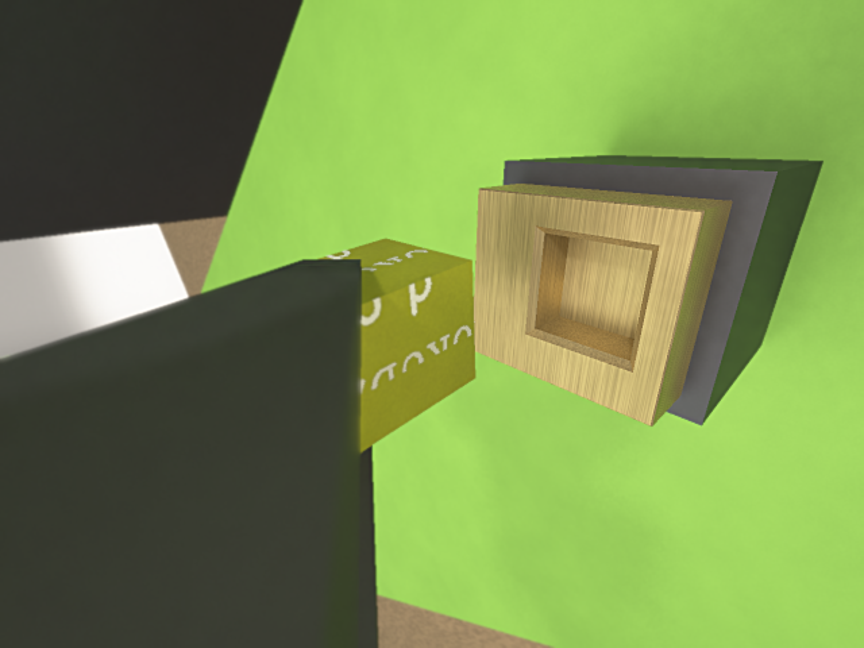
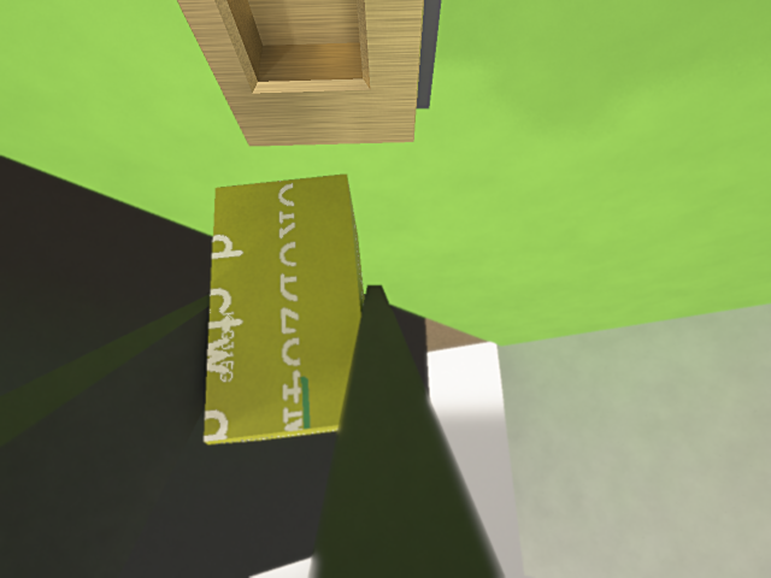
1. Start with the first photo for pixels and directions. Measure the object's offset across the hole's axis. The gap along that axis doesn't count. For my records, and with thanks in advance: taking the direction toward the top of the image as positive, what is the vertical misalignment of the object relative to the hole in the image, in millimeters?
+12.4 mm
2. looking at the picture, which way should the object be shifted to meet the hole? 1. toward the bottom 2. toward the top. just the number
1
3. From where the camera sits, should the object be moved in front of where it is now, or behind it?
in front
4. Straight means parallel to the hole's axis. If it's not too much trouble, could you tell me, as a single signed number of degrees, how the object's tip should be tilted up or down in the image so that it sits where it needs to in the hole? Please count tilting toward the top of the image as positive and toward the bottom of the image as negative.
-4°
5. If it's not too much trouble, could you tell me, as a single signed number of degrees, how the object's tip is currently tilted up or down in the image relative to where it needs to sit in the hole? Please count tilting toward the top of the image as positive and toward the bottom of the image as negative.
+4°
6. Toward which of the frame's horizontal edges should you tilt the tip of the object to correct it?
Toward the bottom edge
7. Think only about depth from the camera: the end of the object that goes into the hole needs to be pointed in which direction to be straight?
Away from the camera
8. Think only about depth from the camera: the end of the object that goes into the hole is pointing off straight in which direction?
Toward the camera
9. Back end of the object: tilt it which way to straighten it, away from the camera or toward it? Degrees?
Toward the camera, 4°
